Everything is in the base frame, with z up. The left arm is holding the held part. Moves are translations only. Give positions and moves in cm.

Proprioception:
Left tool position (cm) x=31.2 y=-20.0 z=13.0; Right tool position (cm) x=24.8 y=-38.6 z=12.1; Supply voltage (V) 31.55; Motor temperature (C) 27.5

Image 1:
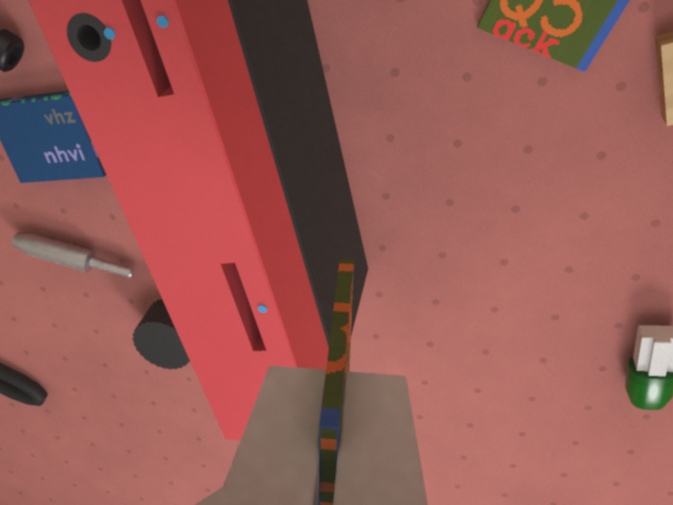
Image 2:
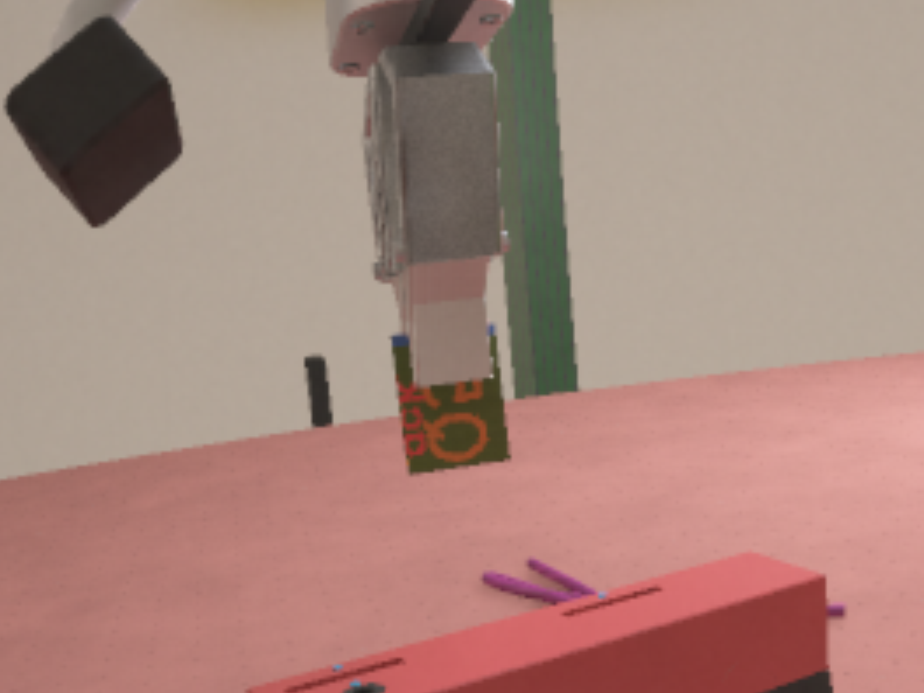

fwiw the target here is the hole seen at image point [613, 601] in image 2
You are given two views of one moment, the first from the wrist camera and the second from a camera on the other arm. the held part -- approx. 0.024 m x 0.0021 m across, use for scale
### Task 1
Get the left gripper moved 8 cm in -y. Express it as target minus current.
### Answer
x=0.0 y=-8.0 z=0.0
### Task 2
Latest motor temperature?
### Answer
27.5 C
